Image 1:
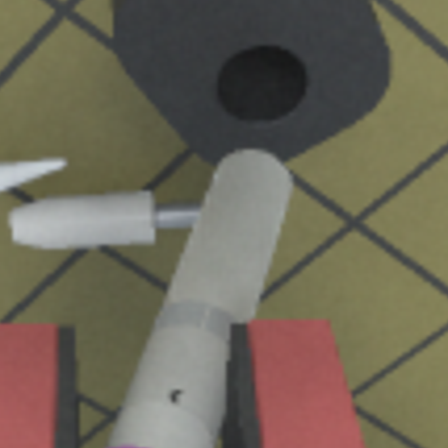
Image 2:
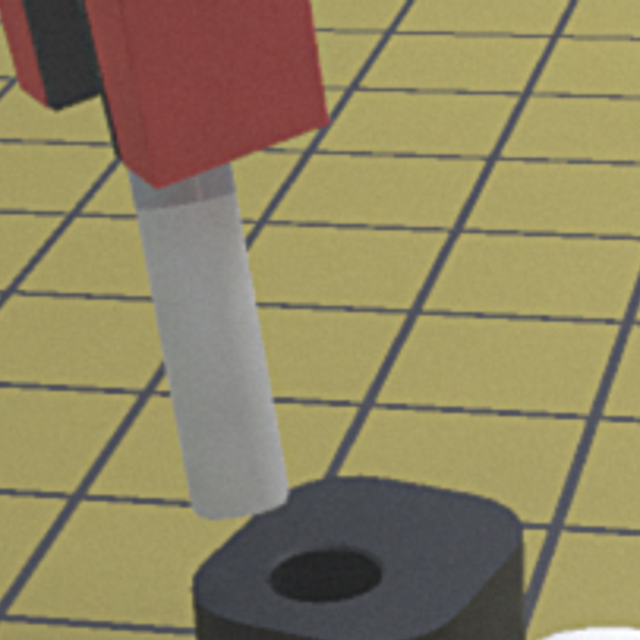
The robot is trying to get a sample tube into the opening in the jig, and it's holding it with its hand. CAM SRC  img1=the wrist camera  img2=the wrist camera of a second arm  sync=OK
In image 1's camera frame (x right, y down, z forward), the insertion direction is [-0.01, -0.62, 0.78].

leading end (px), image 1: (254, 179)
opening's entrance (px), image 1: (262, 87)
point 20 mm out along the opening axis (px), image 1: (277, 161)
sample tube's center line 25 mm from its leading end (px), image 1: (219, 279)
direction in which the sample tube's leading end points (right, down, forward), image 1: [0.28, -0.58, 0.76]
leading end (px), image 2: (242, 507)
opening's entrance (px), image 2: (324, 572)
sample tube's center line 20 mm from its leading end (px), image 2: (211, 342)
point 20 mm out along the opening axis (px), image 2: (315, 425)
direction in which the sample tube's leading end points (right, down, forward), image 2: [0.16, 0.94, 0.29]
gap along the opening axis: 11.0 mm
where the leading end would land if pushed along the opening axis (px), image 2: (248, 587)
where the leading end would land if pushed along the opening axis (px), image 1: (247, 138)
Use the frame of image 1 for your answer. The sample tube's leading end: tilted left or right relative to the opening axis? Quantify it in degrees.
16° right
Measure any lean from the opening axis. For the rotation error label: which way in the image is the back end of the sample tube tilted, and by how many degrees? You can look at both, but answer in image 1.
Left, 16°
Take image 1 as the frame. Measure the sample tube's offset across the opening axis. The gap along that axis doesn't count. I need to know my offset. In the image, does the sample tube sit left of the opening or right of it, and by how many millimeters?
Left of it, 3.8 mm
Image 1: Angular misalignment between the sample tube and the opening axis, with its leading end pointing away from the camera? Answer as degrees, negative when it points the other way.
5
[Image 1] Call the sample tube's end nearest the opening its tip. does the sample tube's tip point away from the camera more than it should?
yes
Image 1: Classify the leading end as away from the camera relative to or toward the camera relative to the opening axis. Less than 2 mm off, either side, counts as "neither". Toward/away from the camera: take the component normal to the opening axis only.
away
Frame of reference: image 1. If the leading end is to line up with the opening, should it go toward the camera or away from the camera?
toward
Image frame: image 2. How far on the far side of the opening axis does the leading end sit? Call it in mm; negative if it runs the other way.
-2.4
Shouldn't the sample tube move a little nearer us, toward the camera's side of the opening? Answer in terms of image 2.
No
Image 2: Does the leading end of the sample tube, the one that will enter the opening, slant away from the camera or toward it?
toward
